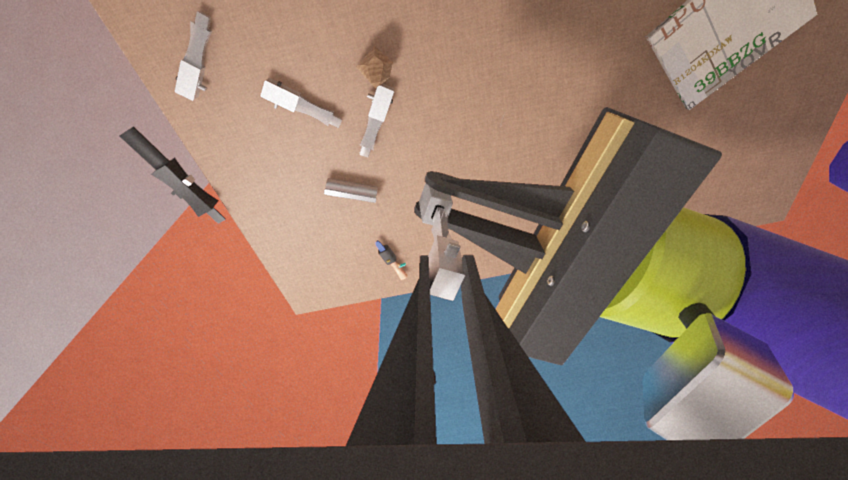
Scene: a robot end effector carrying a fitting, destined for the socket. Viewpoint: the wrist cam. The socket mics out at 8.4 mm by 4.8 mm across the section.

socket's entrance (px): (437, 212)
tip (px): (438, 214)
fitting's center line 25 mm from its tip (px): (441, 240)
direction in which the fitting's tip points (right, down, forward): [-0.01, -0.50, 0.87]
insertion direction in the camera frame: [-0.08, -0.52, 0.85]
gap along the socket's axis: 2 mm
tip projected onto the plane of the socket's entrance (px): (438, 212)
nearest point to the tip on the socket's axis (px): (438, 214)
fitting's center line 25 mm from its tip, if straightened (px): (445, 241)
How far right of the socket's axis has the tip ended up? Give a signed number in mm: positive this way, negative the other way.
0
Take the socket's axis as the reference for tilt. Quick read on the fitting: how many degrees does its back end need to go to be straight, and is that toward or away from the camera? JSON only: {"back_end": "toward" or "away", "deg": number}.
{"back_end": "away", "deg": 2.5}
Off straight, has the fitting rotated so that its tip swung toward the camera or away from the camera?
Away from the camera
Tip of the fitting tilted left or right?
Right
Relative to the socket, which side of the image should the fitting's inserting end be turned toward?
Left
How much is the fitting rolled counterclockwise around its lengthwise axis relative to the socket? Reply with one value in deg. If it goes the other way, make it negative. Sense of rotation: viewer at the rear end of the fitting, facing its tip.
0.0
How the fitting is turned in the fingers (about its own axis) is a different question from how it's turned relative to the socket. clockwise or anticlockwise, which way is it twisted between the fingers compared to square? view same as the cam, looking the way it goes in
clockwise
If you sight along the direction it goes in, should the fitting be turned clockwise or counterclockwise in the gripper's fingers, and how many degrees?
Counterclockwise, 19.2 degrees
